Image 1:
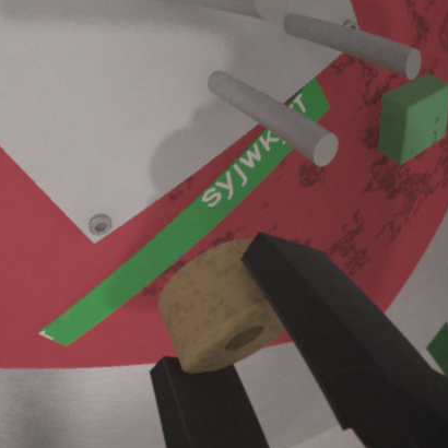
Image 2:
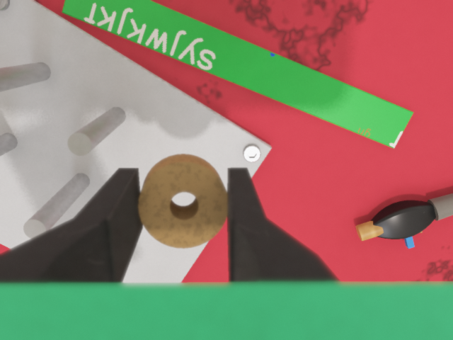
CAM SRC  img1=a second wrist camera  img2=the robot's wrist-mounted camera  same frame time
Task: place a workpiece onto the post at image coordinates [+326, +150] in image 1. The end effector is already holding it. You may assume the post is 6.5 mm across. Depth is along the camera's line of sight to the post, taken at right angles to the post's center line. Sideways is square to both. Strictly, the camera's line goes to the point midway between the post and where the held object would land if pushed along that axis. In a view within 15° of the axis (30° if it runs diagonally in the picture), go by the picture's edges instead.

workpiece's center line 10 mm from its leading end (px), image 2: (184, 204)
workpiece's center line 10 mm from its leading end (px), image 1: (240, 329)
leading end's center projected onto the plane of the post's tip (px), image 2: (184, 187)
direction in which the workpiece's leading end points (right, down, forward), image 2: [-0.12, -0.21, 0.97]

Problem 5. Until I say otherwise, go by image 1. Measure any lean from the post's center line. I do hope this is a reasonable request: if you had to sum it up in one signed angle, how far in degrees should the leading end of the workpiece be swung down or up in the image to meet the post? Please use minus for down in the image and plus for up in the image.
-4°

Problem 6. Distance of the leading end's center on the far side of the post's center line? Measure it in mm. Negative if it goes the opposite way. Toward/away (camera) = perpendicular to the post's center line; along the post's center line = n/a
-3.5

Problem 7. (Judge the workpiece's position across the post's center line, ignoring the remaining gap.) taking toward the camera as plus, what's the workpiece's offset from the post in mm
+3.5 mm
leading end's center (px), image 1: (215, 282)
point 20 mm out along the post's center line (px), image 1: (404, 210)
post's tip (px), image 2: (79, 144)
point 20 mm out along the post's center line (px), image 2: (50, 166)
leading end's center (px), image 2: (183, 193)

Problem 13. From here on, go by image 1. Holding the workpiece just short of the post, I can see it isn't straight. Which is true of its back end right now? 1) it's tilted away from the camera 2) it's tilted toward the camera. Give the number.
1

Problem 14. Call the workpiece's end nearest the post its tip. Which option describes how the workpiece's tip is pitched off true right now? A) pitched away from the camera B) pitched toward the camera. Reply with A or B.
B
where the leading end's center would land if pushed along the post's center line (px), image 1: (204, 264)
